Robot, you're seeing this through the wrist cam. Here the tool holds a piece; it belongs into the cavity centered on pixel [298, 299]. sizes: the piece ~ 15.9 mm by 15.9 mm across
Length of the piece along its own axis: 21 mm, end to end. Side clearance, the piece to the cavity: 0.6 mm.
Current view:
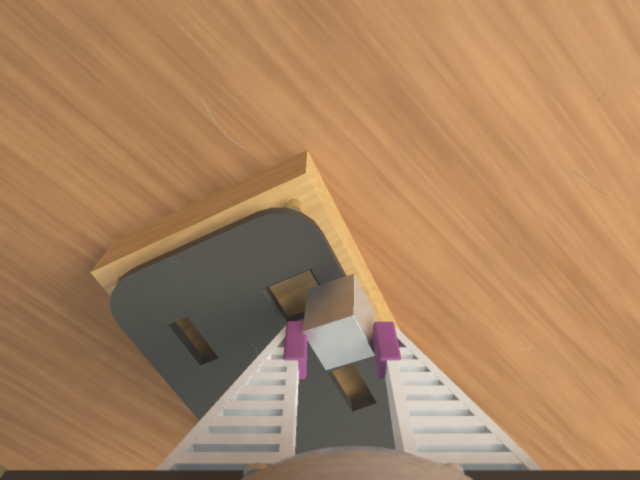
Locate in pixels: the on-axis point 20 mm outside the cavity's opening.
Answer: (296, 337)
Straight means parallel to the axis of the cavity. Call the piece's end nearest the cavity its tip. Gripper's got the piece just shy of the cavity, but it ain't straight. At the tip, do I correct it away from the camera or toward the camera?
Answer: Away
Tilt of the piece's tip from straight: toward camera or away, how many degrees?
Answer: Toward, 2°
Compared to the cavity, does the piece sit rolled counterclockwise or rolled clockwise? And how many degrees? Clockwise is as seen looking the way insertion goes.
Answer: Clockwise, 1°
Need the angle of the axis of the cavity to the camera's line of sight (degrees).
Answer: 35°
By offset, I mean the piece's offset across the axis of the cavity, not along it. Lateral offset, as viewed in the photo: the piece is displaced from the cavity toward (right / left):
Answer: Right
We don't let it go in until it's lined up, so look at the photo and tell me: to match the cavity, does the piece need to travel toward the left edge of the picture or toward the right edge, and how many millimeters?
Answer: Toward the left edge, 14.3 mm
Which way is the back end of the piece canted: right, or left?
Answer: It's canted left.
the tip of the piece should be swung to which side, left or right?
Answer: left
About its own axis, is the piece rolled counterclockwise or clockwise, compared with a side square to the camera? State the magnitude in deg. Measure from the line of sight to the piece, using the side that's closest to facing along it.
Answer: Counterclockwise, 26°
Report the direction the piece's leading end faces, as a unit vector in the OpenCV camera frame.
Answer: [0.07, -0.50, 0.86]
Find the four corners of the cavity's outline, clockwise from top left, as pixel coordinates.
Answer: (264, 290), (309, 271), (331, 308), (287, 326)
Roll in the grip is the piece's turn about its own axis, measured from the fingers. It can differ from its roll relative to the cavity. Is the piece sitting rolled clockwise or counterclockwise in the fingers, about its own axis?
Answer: Counterclockwise
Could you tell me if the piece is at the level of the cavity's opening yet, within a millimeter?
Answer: No
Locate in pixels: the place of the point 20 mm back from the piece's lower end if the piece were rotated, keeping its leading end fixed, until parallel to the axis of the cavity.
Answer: (344, 340)
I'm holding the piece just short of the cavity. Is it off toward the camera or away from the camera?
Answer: It's off toward the camera.
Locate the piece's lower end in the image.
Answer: (341, 299)
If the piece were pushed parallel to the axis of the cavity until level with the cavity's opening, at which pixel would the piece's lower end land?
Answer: (340, 283)
